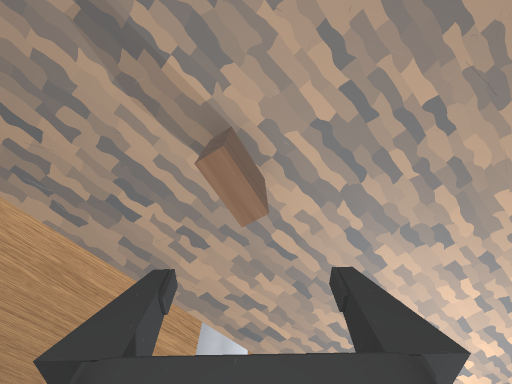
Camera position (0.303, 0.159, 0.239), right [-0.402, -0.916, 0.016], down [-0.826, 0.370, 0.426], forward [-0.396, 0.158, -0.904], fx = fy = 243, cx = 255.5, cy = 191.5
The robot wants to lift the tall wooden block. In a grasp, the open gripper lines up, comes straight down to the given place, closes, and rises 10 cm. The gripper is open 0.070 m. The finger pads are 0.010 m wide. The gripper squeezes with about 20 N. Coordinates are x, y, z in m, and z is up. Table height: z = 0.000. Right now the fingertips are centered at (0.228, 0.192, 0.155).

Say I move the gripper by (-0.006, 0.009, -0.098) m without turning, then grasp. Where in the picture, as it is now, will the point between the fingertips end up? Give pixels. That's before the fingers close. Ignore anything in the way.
(246, 197)

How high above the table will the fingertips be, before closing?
0.057 m

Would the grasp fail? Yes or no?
No

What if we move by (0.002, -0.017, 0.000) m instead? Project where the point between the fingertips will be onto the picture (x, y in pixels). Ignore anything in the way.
(288, 261)

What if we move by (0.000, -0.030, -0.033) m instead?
(301, 215)

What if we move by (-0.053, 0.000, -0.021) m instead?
(288, 310)

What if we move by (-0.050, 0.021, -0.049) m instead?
(255, 282)

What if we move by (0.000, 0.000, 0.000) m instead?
(254, 275)

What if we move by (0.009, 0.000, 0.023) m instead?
(243, 307)

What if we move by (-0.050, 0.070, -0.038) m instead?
(193, 315)

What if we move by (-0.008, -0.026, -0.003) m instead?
(312, 267)
